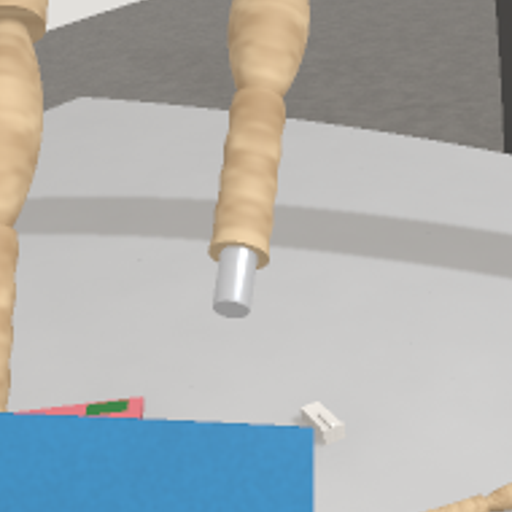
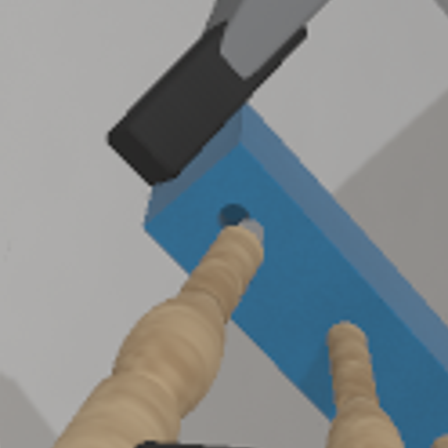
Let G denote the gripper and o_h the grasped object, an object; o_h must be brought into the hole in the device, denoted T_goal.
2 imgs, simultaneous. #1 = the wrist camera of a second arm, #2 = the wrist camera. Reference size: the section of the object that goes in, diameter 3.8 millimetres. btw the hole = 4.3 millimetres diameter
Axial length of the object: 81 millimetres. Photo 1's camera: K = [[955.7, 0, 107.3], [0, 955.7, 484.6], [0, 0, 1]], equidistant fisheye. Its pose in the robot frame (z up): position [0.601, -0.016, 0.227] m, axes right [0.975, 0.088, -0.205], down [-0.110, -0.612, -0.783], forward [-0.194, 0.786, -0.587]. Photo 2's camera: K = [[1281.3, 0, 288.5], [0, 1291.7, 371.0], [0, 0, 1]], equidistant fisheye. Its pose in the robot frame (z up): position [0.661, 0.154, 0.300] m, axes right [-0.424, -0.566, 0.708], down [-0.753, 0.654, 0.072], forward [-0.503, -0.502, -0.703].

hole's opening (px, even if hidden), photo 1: (220, 439)
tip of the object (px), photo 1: (231, 309)
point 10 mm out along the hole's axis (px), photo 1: (221, 340)
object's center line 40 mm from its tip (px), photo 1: (269, 17)
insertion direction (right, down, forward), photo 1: [-0.03, 0.99, -0.15]
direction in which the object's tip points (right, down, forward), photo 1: [-0.18, 0.95, -0.27]
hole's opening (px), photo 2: (233, 220)
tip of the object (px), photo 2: (250, 233)
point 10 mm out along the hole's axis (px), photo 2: (232, 246)
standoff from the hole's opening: 12 mm
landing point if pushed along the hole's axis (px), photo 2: (250, 202)
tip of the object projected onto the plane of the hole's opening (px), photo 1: (230, 432)
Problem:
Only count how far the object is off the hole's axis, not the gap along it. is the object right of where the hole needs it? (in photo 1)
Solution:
yes
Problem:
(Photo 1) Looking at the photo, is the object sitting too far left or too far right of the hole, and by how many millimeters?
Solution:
Too far right, 1 mm
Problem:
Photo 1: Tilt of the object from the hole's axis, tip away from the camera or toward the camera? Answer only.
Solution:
toward
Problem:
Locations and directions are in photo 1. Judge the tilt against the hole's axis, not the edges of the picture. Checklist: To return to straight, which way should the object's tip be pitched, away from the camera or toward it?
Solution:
The tip should be pitched 9° away from the camera.
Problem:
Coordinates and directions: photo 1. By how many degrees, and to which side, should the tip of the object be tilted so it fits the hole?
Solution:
7° to the right
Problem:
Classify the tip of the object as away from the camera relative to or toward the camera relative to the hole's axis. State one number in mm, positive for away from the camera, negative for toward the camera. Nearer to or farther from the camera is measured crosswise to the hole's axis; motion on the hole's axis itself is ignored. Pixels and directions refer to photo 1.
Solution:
-3
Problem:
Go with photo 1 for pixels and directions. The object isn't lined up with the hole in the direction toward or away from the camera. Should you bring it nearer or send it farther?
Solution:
Farther
